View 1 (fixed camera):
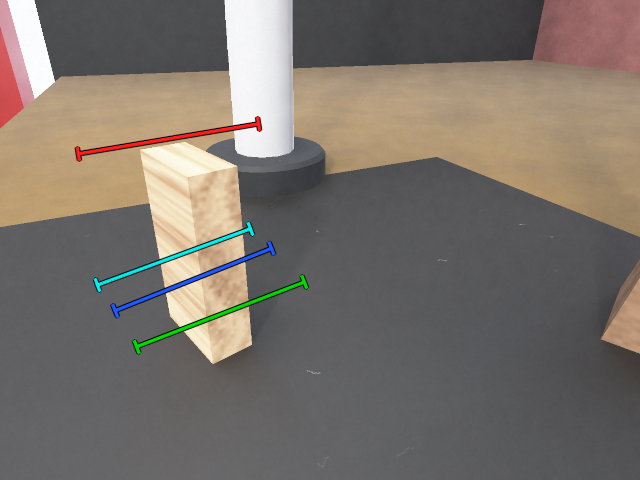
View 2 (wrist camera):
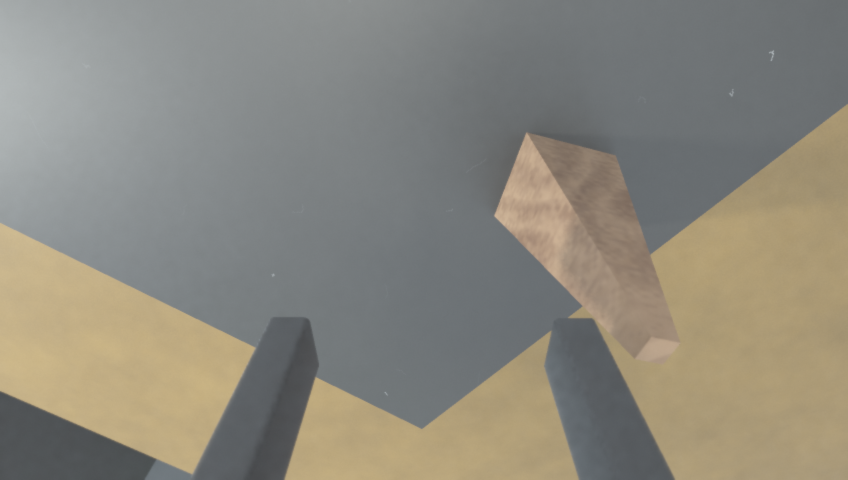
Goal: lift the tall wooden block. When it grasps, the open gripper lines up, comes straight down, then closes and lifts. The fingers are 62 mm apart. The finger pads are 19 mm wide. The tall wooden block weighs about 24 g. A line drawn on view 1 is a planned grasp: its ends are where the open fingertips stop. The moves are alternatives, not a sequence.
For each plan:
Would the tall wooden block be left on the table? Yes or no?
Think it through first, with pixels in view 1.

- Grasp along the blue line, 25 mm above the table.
Open fingertips: (115, 310) and (271, 248)
Way in: clear.
The fingers overlap it by 43 mm from their tips.
Width at the pads: 16 mm
Once gripped, the pads press on it head-on.
Weight: about 24 g
Center of mass: (198, 252), 1 mm horizontally from the middle of where it's gripped
The pads can hold that.
Answer: No

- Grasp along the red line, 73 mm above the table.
Open fingertips: (78, 153) and (258, 123)
Way in: clear.
Between the pads: nothing. They close 4 mm short of it.
Answer: Yes
